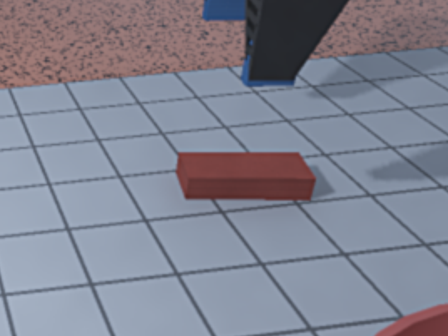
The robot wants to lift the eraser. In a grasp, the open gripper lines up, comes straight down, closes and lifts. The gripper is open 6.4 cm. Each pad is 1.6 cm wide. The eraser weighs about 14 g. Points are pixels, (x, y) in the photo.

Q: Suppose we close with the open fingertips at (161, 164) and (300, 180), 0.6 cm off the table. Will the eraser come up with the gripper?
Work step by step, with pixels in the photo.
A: Way in: a finger hits the eraser at (301, 160).
Answer: No
